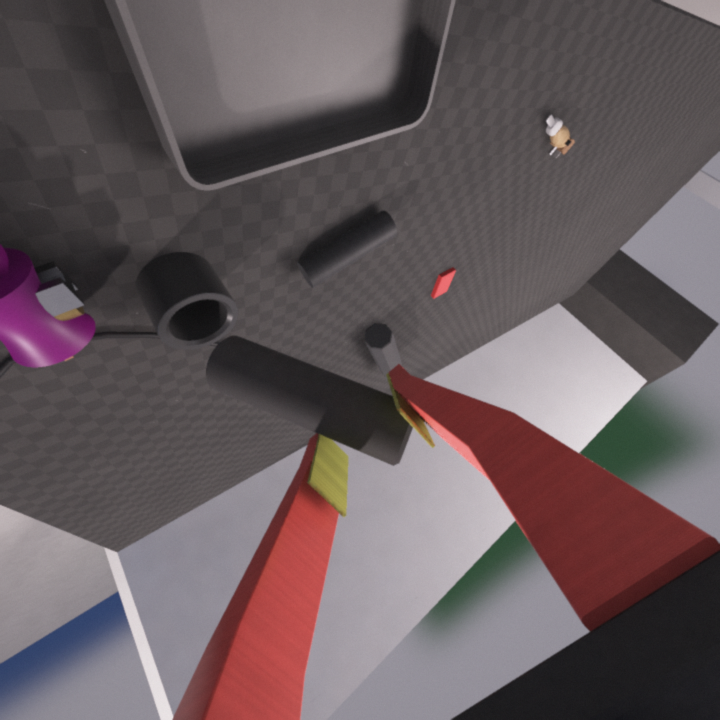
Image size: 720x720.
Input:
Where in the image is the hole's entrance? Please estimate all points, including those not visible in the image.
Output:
(201, 323)
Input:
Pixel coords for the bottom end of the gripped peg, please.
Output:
(223, 361)
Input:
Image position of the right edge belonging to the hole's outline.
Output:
(228, 311)
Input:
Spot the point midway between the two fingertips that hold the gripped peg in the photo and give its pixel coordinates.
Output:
(366, 416)
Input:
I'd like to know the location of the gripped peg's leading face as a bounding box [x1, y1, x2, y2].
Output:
[205, 338, 238, 384]
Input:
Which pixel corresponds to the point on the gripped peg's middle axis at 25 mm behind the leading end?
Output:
(266, 378)
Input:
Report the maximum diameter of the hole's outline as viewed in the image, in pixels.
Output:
61 px
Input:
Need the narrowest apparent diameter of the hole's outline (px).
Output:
38 px
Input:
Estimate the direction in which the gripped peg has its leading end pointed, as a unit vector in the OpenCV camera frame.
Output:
[-0.92, -0.34, 0.18]
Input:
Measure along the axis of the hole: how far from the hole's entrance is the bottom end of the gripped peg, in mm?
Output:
31 mm
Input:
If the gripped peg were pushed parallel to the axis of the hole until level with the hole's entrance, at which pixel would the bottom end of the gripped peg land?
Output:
(198, 317)
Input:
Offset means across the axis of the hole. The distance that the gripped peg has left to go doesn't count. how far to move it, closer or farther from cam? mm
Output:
farther, 5 mm
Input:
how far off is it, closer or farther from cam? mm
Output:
closer, 5 mm
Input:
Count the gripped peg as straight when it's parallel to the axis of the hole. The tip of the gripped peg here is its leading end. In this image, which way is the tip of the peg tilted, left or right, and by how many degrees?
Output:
Left, 32 degrees
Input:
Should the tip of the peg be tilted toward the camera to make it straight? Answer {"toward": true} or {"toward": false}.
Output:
{"toward": true}
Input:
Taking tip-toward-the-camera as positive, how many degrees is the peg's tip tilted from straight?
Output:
-4 degrees
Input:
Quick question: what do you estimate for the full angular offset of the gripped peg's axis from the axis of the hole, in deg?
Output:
32°
